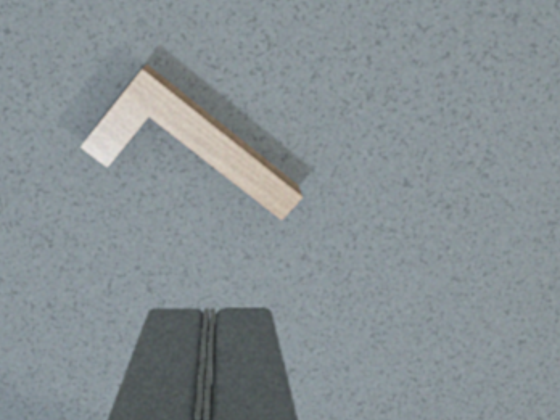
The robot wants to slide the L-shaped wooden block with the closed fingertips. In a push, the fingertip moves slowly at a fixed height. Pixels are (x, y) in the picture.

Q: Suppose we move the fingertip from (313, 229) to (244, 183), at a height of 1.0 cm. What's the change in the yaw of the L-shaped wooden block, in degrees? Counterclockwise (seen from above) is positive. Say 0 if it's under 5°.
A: 0
